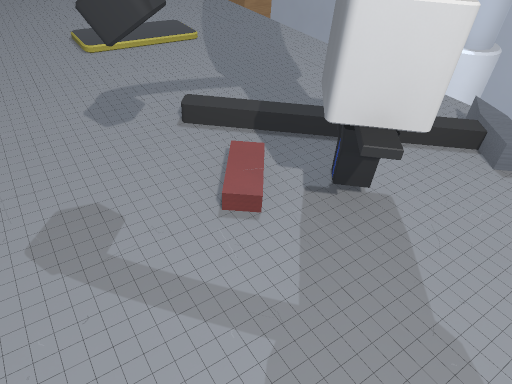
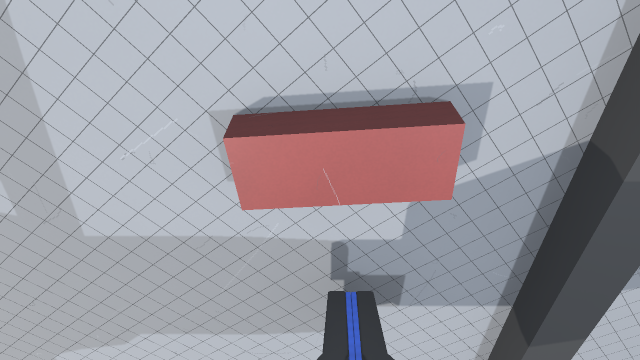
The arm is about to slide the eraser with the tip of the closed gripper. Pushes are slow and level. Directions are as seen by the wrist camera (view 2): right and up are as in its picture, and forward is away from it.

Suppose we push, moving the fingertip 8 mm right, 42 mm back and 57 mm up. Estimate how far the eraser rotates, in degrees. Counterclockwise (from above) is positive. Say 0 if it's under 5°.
36

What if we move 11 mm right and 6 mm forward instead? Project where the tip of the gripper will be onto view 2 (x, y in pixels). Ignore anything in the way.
(376, 305)

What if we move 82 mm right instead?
(563, 310)
